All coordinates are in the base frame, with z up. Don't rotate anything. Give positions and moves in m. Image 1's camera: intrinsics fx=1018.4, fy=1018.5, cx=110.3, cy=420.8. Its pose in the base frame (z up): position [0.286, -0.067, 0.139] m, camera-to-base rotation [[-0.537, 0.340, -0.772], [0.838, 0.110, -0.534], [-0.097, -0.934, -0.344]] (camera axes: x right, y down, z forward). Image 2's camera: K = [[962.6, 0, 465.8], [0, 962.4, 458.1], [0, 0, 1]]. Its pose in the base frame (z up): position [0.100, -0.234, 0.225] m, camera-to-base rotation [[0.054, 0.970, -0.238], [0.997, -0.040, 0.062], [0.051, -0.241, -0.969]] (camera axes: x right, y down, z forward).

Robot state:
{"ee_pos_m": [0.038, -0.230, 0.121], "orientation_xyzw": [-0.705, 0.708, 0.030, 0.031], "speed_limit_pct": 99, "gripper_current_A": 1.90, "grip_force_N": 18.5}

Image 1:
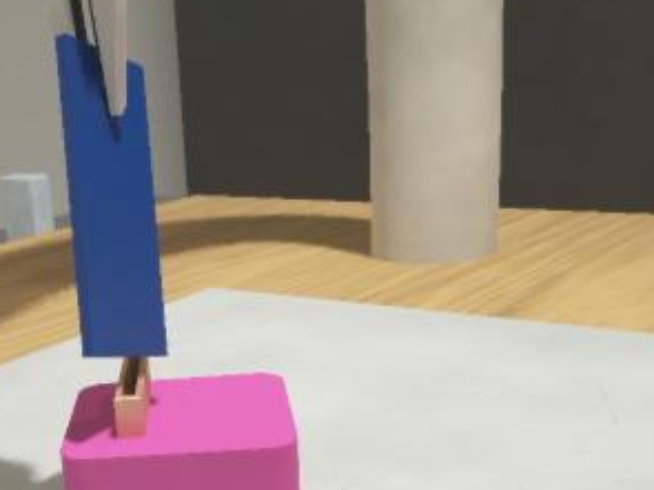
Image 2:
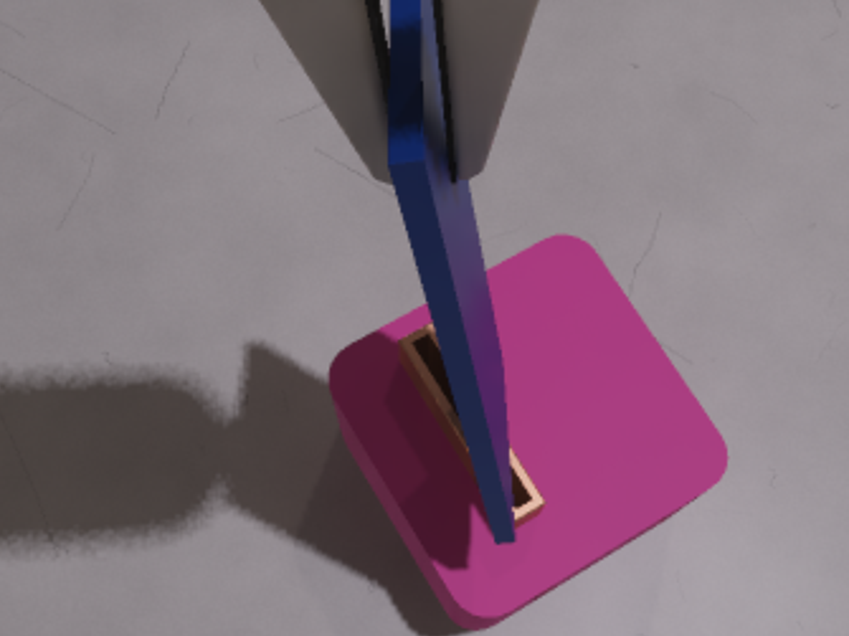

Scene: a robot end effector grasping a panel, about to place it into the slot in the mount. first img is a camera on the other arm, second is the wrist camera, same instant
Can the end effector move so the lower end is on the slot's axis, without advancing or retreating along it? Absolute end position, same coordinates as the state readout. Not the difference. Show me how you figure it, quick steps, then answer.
Now at [0.038, -0.230, 0.121]
Move by [-0.008, -0.004, 0.000]
x: 0.038 - 0.008 = 0.030
y: -0.230 - 0.004 = -0.234
z: 0.121 + 0.000 = 0.121
Final answer: [0.030, -0.234, 0.121]

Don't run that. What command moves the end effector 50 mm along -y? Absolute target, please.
[0.038, -0.280, 0.121]

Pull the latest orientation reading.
[-0.705, 0.708, 0.030, 0.031]
